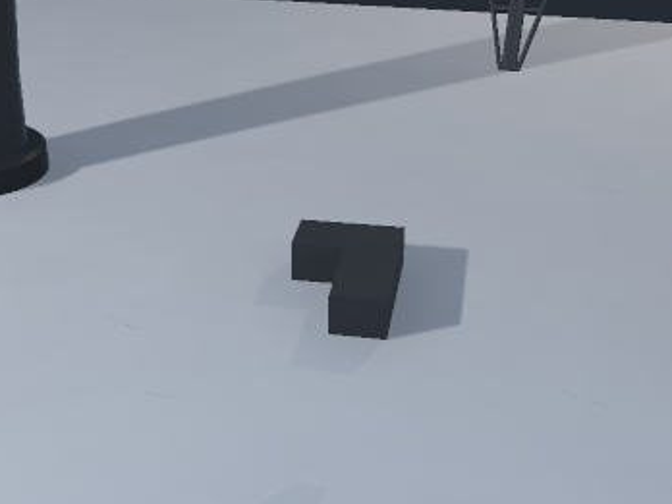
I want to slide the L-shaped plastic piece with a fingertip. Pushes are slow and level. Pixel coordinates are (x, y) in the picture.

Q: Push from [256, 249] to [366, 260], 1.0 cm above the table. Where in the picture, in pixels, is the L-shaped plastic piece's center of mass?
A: [355, 270]

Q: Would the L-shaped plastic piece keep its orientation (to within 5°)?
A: No.
